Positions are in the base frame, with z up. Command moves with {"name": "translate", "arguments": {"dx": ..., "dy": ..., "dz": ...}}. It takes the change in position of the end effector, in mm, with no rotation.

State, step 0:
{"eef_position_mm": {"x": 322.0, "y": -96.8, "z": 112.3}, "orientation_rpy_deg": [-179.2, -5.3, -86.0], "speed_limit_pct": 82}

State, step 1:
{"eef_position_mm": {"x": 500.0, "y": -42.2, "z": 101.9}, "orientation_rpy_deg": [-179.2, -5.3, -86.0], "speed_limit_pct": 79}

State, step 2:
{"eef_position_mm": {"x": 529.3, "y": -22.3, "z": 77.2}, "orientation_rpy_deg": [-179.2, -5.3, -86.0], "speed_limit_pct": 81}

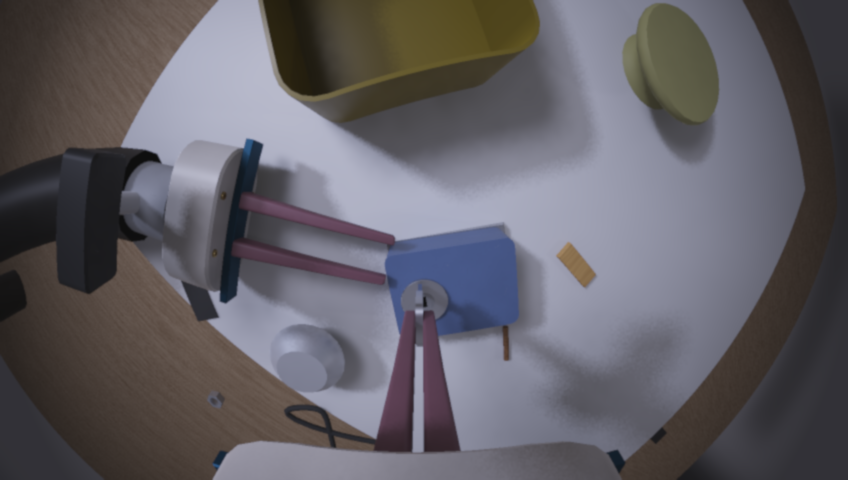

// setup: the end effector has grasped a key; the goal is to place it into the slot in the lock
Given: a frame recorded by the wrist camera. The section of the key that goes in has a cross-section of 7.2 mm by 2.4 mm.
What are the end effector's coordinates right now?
{"x": 529.3, "y": -22.3, "z": 77.2}

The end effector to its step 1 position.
{"name": "translate", "arguments": {"dx": -29.3, "dy": -19.9, "dz": 24.7}}
